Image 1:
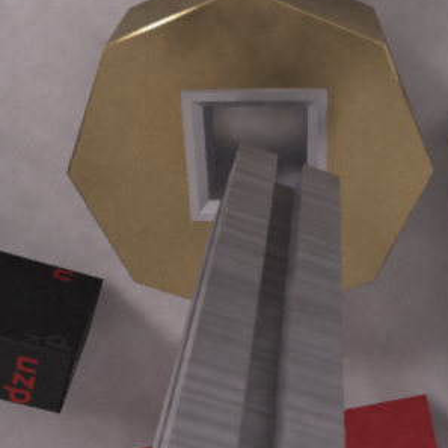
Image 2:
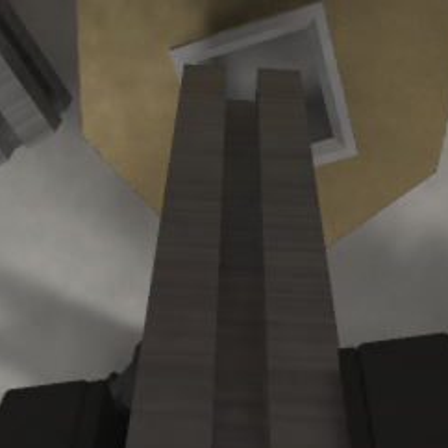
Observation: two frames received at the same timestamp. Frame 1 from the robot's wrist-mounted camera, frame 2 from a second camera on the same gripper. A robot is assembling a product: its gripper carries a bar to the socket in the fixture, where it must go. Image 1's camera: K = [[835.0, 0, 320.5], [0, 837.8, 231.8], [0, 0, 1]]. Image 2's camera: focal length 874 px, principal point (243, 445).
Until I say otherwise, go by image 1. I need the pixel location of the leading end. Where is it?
(274, 202)

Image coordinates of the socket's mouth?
(256, 158)

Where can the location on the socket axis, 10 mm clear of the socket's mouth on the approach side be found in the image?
(254, 179)

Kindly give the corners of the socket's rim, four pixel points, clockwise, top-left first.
(201, 110), (307, 109), (308, 203), (208, 204)

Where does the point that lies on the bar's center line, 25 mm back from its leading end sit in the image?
(264, 270)

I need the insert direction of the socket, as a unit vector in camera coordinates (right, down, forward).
[-0.03, -0.49, 0.87]

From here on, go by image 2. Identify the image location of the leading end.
(239, 124)

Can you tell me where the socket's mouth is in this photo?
(266, 104)

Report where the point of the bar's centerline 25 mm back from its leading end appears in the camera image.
(238, 186)

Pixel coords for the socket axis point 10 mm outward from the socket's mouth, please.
(265, 125)

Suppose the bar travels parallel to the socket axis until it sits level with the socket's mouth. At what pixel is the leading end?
(242, 95)

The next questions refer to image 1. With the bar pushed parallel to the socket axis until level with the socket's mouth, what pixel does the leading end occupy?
(275, 171)

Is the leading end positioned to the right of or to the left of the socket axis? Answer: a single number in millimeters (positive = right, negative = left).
4

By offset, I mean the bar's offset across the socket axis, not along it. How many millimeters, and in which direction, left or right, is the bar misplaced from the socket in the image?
4 mm, right

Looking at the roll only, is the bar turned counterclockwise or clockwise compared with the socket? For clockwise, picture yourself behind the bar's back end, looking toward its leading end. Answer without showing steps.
clockwise

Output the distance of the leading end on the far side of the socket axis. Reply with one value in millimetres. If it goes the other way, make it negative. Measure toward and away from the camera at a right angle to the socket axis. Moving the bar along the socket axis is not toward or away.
3

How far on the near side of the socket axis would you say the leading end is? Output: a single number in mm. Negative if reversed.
-3

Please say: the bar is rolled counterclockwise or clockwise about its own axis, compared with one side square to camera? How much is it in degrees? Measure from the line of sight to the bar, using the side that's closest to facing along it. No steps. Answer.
12° clockwise

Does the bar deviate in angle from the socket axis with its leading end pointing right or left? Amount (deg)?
2° right

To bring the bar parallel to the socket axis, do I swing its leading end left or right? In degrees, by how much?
2° left
